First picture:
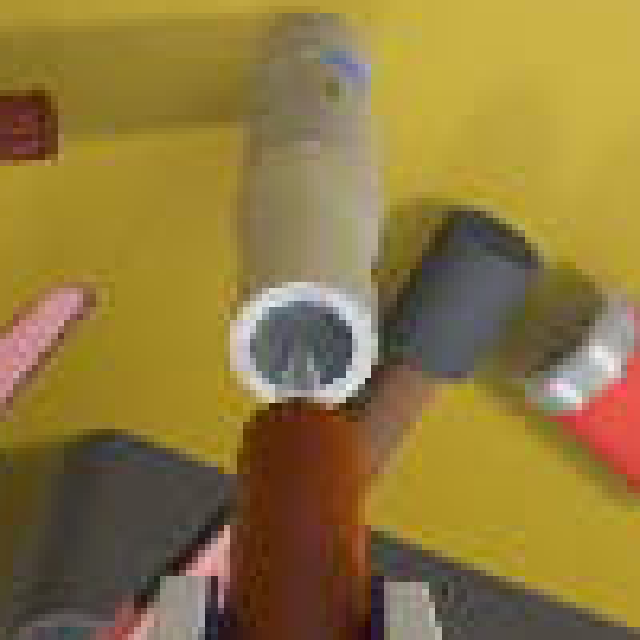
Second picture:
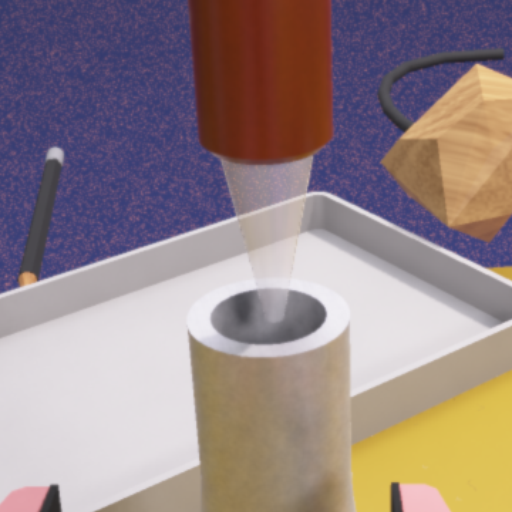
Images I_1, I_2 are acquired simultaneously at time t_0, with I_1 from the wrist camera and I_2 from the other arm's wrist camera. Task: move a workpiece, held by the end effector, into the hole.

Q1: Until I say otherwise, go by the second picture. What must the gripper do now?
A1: It's lined up and straight, so push it straight in.
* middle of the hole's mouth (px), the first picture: (302, 347)
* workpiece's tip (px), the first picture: (302, 356)
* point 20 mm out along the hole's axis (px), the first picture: (300, 427)
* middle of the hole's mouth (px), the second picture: (268, 315)
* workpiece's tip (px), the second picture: (274, 318)
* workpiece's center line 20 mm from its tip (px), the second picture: (267, 160)
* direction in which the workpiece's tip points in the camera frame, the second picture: [0.04, 0.86, 0.51]
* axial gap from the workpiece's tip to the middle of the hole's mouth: 0.2 mm
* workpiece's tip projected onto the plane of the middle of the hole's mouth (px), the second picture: (274, 319)
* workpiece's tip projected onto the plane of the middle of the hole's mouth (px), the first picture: (302, 356)
